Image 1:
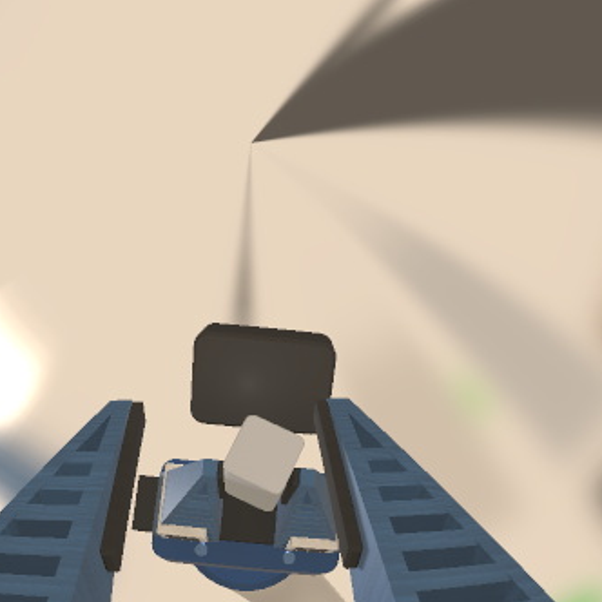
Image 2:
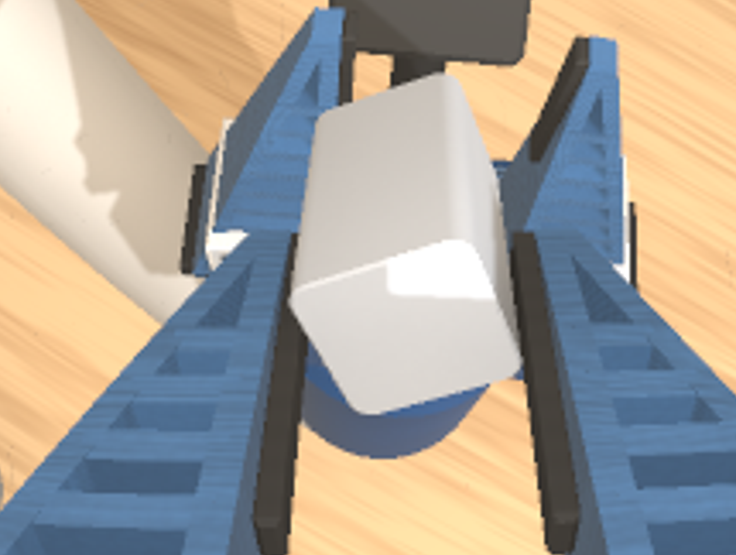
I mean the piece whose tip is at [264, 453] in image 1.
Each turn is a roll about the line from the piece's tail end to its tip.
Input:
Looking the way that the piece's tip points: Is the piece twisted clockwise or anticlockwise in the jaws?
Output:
anticlockwise

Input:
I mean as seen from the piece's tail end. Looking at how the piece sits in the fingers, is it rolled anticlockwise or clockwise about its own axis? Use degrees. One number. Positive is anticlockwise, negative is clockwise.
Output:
+20.3

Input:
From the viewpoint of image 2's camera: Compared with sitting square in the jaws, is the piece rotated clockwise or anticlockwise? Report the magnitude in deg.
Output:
20.3° anticlockwise
